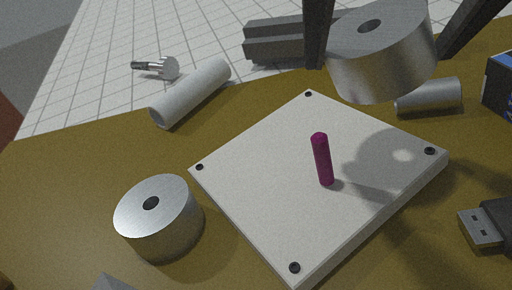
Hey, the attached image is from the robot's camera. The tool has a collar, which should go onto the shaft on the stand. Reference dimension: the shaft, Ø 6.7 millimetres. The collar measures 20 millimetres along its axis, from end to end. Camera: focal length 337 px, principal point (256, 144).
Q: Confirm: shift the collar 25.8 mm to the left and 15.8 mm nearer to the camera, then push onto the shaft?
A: No. Tilt the collar's rear end 13° to the right, pivoting on its lower end. Then make that move, and push it straight on.

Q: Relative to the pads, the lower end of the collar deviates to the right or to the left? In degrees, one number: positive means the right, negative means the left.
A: 23

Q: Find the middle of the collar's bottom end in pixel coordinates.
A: (383, 72)

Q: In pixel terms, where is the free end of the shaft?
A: (318, 134)

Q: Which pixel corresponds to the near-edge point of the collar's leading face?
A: (390, 101)

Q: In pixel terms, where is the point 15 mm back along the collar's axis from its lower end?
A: (372, 37)

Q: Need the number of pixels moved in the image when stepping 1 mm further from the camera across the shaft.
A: 1.7

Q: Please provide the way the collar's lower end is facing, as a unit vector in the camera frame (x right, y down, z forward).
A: [0.47, 0.68, 0.57]

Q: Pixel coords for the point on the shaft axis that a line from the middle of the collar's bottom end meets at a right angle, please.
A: (313, 106)

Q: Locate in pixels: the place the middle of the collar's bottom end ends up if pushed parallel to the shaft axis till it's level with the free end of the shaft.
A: (384, 101)
